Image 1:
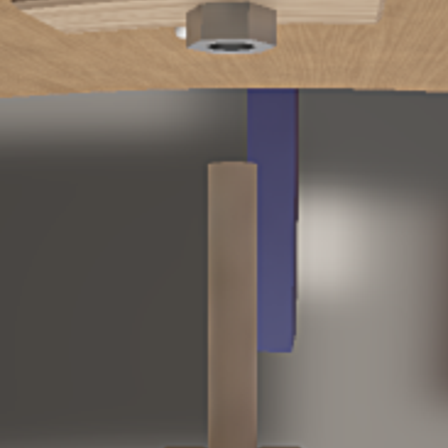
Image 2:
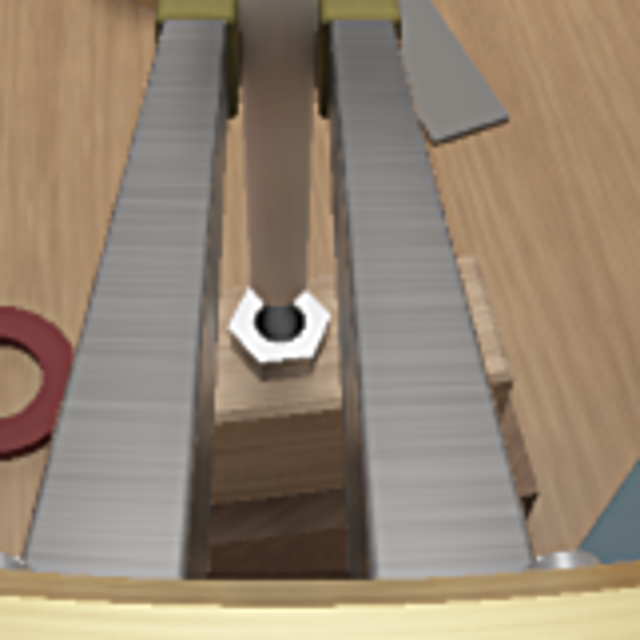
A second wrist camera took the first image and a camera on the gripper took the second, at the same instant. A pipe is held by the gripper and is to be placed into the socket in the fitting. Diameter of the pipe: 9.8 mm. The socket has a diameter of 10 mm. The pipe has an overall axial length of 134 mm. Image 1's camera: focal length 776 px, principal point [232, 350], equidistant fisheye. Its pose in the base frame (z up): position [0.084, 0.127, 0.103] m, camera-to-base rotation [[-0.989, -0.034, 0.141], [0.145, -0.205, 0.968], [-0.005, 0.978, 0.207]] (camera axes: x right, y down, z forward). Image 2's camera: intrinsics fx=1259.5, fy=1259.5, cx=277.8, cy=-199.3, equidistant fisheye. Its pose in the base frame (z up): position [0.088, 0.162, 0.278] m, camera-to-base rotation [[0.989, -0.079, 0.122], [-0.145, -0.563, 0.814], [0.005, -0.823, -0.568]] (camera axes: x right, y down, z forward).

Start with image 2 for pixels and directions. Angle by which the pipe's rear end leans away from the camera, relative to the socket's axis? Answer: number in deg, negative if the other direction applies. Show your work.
Leading end at [278, 281]
50 mm back along its center line: [278, 111]
If it were straight, that would be at [279, 82]
The difference has a component of 28.0 px toward the camera
At about 5.37 px/mm, that's 28.0 / 5.37 = 5.2 mm
Its rear end leans asin(5.2 / 50) = 6° that way, so its leading end points away from the camera
=> -6
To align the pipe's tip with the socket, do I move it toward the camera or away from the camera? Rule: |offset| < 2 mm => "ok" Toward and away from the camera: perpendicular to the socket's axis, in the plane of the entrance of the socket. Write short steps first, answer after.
Image 2: leading end at [278, 281], socket at [279, 321]
Image 1: leading end at [232, 165], socket at [231, 46]
Let g be the gap along the axis, d the offset away from image 2's camera, and s the offset to the right in image 2
s ≈ -0.3 mm
In image 2 it looks 6.9 mm out along the axis: 0.53 g + 0.85 d = 6.9
In image 1 it looks 23.4 mm out along the axis: 0.98 g + 0.18 d = 23.4
Solving: g = 25.3 mm, d = -7.6 mm
=> away
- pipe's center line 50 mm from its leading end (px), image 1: [232, 416]
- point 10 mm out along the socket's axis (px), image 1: [230, 93]
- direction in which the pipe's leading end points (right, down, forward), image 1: [0.00, -0.99, -0.10]
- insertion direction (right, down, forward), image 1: [0.00, -0.98, -0.21]
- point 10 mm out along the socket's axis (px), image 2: [280, 292]
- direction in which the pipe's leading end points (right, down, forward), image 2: [0.00, 0.76, 0.65]
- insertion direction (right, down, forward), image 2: [0.00, 0.82, 0.57]
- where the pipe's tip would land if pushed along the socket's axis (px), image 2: [277, 355]
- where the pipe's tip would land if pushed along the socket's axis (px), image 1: [233, 40]
